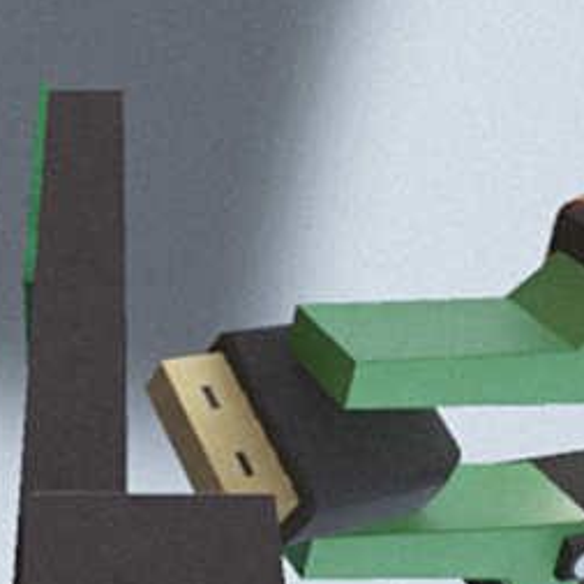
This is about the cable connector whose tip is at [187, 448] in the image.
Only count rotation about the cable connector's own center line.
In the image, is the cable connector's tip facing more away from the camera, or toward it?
toward
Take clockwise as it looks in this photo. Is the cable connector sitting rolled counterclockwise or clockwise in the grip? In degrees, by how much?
clockwise, 28 deg
